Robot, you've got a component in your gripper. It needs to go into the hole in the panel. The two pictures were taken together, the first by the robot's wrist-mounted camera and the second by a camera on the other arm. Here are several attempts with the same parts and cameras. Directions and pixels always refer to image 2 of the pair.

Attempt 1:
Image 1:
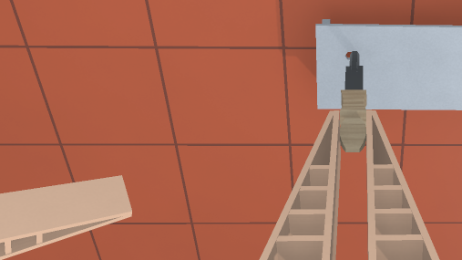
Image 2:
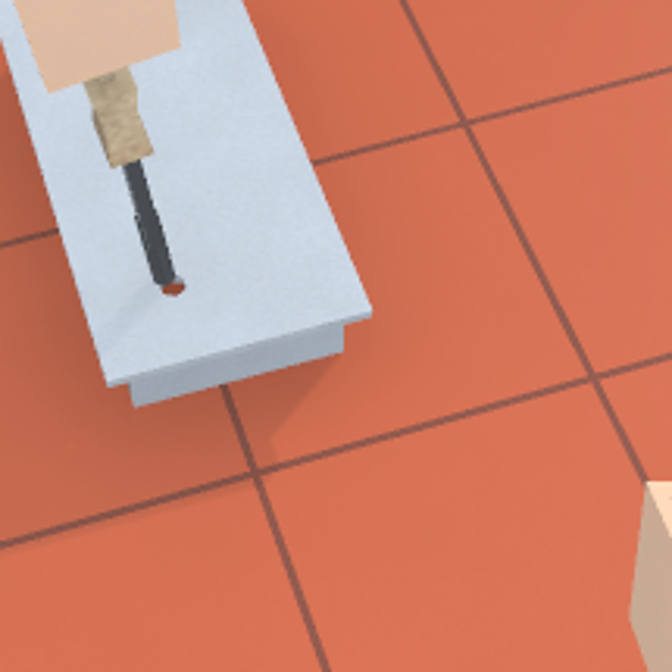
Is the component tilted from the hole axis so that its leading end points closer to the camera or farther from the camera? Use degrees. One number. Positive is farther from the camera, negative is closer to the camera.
2

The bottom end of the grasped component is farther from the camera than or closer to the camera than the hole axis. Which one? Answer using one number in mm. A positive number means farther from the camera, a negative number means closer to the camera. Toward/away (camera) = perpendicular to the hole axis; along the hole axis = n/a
1.6

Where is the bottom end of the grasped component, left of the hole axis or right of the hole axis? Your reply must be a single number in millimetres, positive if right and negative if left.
-1.1

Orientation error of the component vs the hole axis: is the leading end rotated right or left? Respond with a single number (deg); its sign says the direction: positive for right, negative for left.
5

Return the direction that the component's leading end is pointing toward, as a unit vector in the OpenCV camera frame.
[0.14, 0.51, 0.85]

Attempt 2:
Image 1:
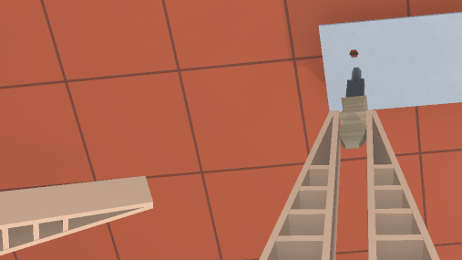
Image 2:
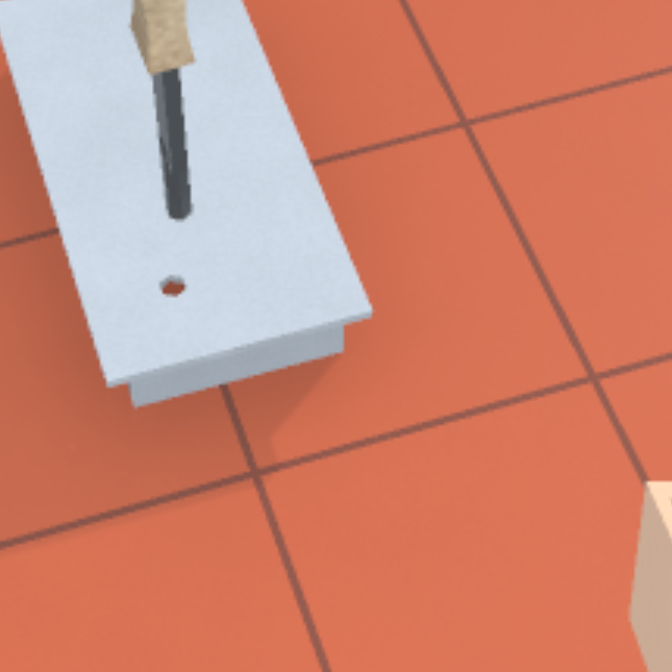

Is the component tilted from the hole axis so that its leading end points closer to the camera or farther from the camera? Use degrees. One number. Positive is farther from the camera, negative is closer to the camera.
0

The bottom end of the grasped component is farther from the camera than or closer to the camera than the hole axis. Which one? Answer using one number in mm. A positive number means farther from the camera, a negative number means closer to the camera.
1.6

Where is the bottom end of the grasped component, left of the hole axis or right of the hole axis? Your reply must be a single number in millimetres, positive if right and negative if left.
1.9

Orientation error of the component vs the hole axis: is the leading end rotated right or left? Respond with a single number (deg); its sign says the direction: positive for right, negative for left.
0

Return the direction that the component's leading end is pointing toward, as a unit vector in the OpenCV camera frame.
[0.05, 0.55, 0.83]
